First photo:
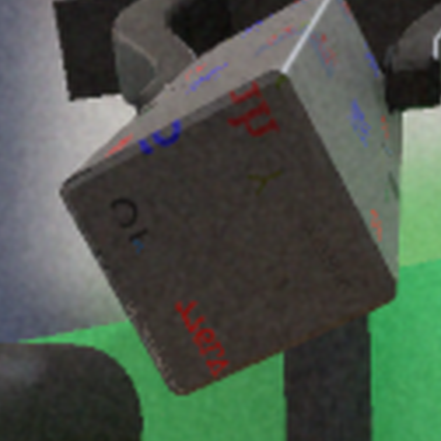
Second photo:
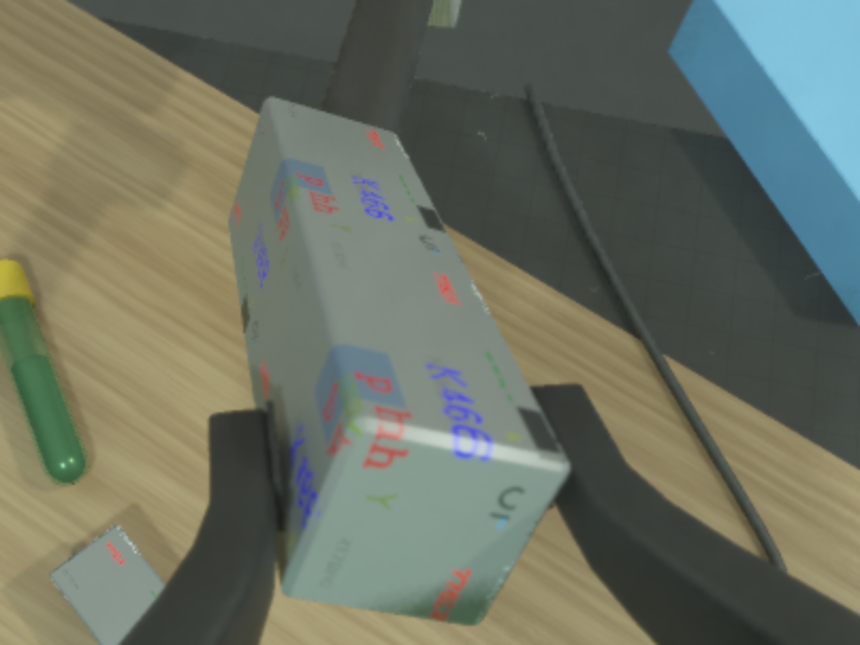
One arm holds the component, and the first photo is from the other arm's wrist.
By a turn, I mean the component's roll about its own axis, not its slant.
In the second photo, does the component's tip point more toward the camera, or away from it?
Away

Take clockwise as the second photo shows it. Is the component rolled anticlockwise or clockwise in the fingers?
Clockwise

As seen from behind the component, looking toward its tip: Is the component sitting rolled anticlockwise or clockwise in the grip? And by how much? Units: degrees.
21° clockwise
